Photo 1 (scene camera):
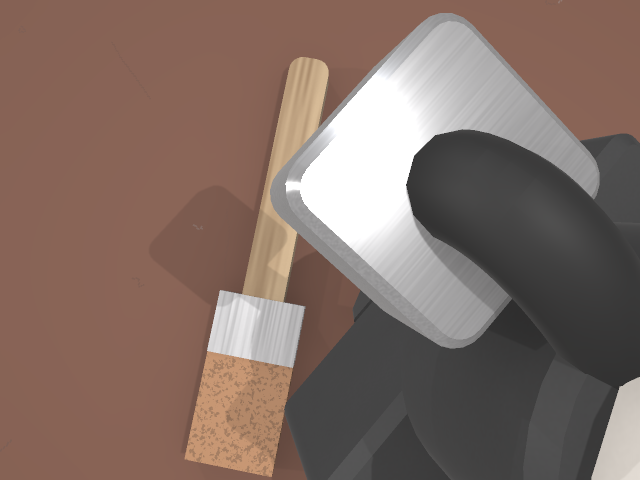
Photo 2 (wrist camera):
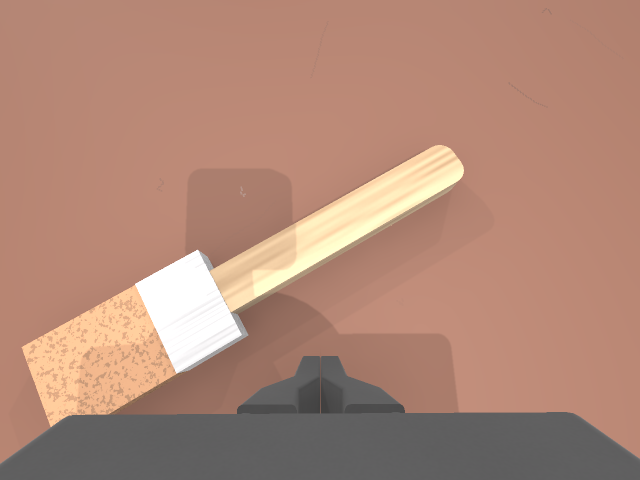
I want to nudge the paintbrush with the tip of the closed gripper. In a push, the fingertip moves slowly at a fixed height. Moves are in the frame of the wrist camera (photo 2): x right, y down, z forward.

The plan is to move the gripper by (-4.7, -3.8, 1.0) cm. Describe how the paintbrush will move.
It slides, and turns clockwise by about 10° (seen from above).
